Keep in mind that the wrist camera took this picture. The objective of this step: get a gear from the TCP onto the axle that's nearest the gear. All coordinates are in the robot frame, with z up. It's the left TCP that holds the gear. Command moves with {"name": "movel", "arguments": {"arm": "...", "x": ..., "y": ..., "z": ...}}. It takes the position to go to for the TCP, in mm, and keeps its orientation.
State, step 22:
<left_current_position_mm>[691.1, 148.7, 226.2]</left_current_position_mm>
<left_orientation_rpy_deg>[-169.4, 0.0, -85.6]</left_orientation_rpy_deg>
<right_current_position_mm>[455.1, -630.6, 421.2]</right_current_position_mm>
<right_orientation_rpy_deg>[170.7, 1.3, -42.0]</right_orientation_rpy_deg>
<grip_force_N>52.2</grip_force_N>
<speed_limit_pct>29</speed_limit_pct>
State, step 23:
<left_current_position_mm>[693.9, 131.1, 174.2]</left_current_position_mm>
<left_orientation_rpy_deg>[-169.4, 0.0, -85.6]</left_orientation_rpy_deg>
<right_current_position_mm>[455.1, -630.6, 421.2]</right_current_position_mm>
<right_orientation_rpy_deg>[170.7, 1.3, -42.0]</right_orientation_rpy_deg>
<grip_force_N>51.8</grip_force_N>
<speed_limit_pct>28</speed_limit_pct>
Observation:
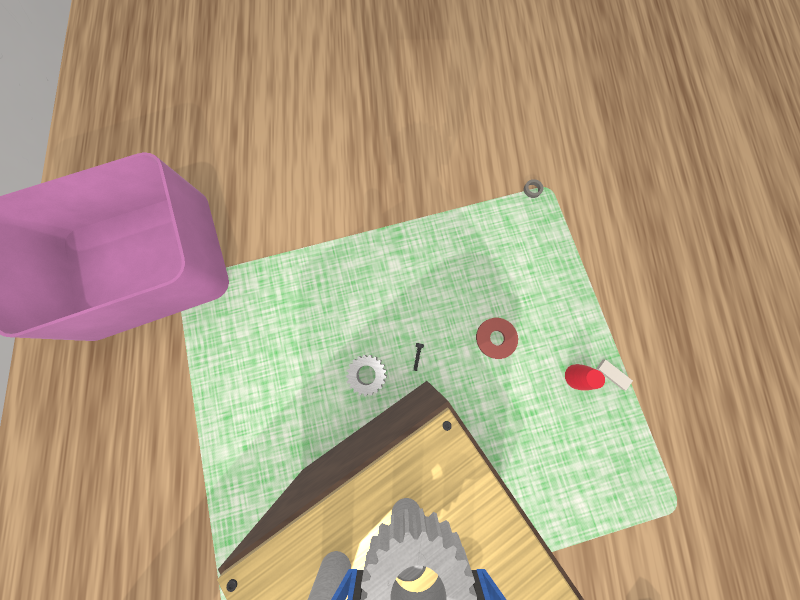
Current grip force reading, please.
51.8 N
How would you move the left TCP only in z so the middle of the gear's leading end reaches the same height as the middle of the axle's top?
{"name": "movel", "arguments": {"arm": "left", "x": 693.9, "y": 131.1, "z": 174.1}}
